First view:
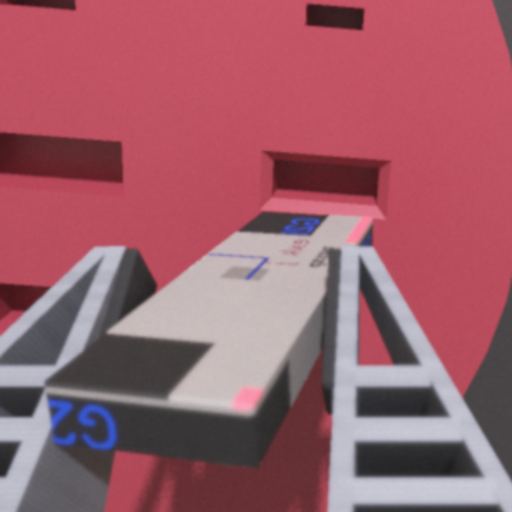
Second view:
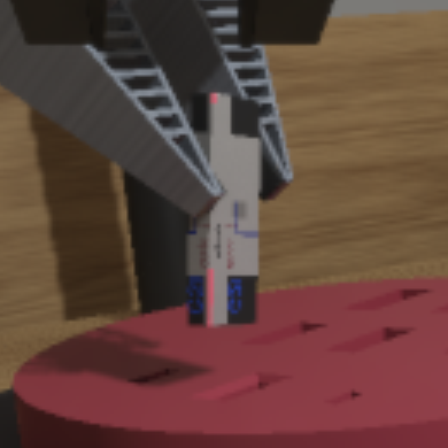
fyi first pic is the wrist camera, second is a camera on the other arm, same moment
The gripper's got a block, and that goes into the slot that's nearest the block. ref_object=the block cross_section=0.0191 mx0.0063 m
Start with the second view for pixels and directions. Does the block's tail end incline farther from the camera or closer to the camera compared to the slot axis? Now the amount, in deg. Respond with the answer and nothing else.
farther, 7 degrees
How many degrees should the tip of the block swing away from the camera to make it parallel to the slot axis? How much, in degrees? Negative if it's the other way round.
+7
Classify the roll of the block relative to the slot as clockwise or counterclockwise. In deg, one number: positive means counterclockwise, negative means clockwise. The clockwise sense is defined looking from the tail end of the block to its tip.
+5
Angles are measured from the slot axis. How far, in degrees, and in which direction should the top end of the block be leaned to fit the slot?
7° to the left
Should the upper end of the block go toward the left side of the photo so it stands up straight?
Yes
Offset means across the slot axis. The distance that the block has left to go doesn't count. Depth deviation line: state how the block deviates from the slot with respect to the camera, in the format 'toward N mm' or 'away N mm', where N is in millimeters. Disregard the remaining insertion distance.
away 2.6 mm
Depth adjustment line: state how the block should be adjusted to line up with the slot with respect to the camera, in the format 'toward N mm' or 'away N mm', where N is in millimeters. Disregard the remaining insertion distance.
toward 2.6 mm
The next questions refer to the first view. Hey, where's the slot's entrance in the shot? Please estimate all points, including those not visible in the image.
x=324, y=185
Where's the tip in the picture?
x=318, y=231
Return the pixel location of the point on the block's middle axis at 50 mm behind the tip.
x=174, y=395
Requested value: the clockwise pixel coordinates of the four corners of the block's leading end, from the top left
x=263, y=210, x=373, y=216, x=373, y=252, x=265, y=245
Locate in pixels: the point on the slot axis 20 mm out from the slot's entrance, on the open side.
x=315, y=217
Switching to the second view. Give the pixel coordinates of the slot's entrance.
x=242, y=386
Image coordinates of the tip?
x=222, y=324
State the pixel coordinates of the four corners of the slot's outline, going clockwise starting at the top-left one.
x=201, y=395, x=257, y=375, x=281, y=377, x=225, y=398
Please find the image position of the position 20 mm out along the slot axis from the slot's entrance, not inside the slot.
x=233, y=305
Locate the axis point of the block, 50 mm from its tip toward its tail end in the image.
x=226, y=117
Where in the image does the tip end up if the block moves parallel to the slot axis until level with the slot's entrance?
x=228, y=385
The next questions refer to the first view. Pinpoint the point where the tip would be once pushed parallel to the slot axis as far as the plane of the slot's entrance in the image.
x=324, y=205
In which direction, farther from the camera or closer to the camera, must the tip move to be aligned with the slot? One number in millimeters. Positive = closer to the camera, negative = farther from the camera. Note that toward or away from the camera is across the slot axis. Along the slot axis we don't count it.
+3.9
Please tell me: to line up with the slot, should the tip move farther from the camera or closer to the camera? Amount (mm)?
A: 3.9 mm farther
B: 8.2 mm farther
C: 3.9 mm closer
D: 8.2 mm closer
C
